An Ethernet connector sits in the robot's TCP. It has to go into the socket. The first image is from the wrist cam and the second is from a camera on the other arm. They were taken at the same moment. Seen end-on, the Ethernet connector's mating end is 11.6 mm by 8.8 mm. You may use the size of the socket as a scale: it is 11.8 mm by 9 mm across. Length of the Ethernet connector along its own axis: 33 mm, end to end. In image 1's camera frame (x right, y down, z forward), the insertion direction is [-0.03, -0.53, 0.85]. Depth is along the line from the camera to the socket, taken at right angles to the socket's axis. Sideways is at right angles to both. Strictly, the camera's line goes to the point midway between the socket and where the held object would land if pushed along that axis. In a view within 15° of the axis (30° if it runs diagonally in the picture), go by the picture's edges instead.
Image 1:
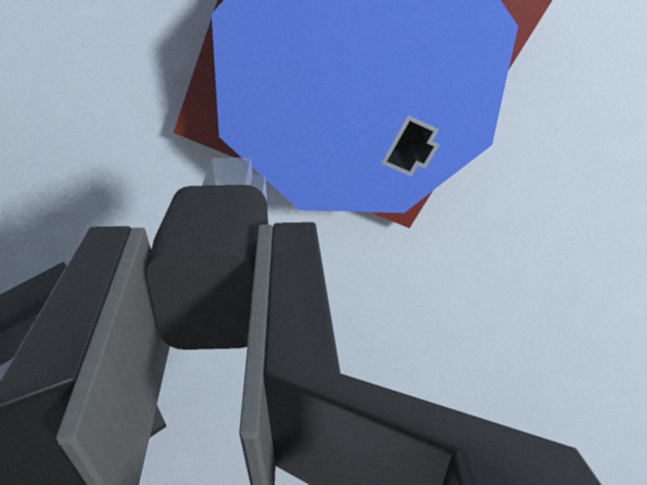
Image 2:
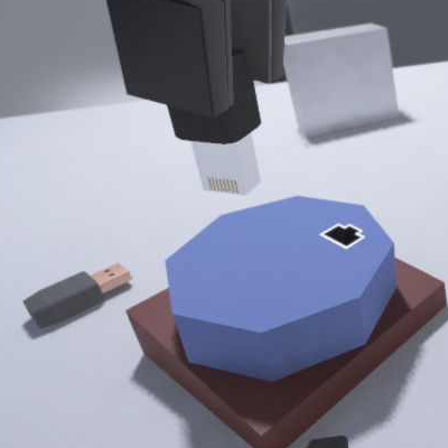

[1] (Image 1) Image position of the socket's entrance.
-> (409, 146)

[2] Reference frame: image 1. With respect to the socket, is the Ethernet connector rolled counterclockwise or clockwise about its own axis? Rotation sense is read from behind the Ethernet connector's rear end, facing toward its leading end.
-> Counterclockwise

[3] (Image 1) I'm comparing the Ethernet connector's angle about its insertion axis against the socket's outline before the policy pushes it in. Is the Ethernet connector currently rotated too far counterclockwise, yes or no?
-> Yes.

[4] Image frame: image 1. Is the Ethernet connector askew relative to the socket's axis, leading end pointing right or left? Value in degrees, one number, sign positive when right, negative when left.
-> 0

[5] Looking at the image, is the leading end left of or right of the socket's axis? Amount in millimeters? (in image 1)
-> Left, 37 mm

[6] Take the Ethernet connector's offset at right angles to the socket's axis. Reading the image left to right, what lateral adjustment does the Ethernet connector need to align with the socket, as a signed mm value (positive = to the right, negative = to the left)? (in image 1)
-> +37 mm

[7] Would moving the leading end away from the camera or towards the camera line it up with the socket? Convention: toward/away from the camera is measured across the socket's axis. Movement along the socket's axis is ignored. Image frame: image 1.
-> Away

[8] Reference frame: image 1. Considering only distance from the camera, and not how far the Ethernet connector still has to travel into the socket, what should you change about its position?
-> Move it farther from the camera

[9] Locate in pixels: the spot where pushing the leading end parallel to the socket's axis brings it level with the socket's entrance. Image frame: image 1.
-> (253, 114)

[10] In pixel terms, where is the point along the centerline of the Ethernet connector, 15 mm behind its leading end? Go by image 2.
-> (220, 131)

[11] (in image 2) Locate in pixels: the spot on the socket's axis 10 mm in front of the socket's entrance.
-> (339, 211)

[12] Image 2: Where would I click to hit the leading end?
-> (232, 186)

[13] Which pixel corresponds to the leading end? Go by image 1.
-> (234, 187)

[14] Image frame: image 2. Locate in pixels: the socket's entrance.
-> (342, 235)

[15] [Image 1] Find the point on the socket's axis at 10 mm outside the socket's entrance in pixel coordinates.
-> (416, 162)

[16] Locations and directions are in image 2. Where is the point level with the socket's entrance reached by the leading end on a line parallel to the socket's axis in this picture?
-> (260, 307)

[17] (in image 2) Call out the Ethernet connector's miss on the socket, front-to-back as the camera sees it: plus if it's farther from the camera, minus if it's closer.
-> -28 mm

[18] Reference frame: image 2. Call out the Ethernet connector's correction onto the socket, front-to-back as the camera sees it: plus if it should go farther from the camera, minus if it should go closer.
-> +28 mm
